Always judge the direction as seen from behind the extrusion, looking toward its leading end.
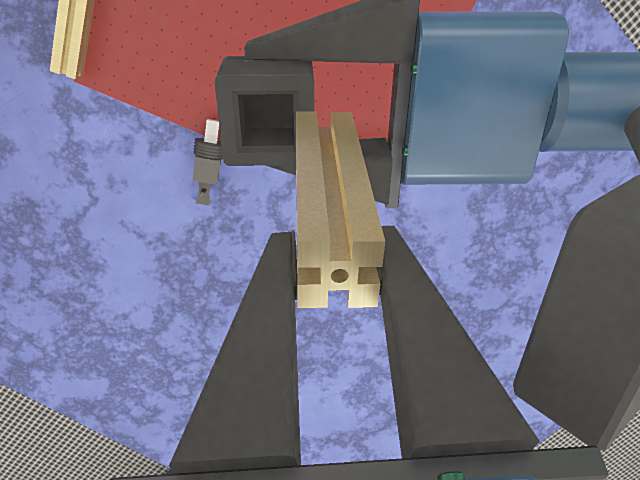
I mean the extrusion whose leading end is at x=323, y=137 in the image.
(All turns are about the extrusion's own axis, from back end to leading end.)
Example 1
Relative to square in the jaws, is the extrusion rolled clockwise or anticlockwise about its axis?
Clockwise
